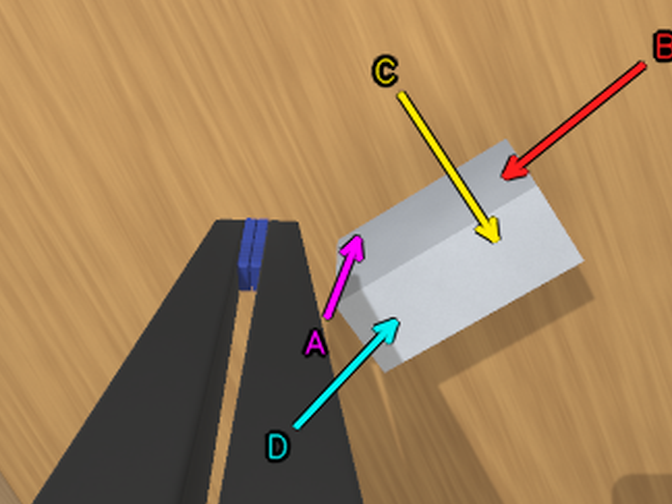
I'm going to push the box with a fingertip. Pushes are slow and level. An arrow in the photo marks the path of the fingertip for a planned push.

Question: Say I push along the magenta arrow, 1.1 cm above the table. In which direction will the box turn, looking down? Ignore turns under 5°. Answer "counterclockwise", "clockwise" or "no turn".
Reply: clockwise
